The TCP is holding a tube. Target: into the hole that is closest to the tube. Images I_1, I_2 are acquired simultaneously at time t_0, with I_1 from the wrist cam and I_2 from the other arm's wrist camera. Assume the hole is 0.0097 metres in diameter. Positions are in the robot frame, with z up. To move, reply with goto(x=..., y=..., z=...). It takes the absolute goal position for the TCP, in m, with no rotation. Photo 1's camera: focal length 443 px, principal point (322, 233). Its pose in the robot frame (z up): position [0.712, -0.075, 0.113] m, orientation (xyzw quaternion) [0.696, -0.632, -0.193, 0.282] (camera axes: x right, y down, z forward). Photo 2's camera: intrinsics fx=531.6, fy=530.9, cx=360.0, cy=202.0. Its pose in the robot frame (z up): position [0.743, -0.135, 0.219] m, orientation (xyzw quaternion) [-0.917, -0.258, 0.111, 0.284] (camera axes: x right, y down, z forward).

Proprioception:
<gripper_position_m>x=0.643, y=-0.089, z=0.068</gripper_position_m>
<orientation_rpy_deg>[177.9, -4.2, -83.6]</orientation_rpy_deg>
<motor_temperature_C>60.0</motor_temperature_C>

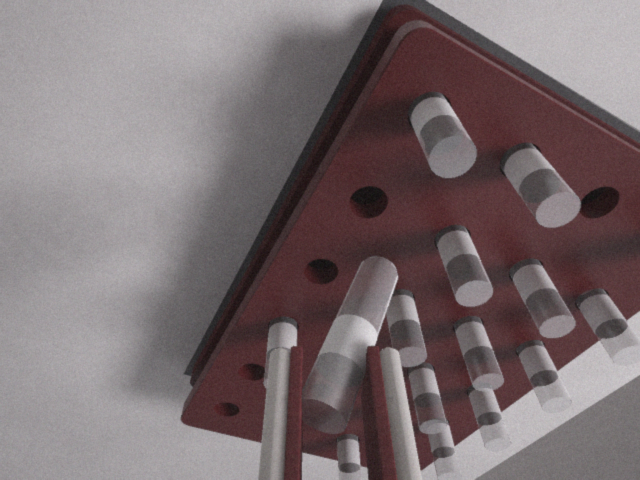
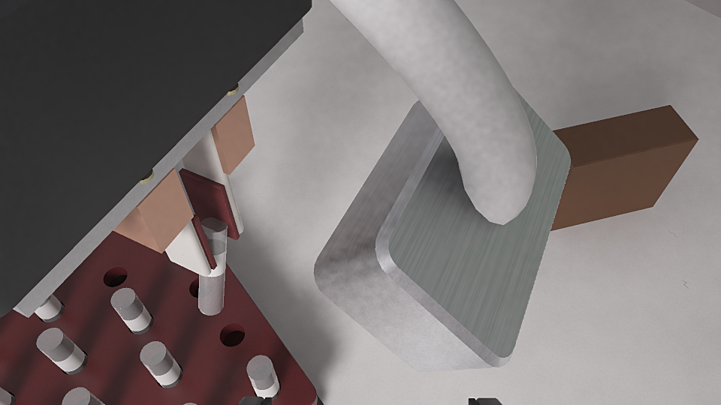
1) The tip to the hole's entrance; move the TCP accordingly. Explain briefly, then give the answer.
Now at x=0.643, y=-0.089, z=0.068
Move by x=0.004, y=0.000, z=-0.021
x: 0.643 + 0.004 = 0.647
y: -0.089 + 0.000 = -0.089
z: 0.068 - 0.021 = 0.047
Answer: goto(x=0.647, y=-0.089, z=0.047)
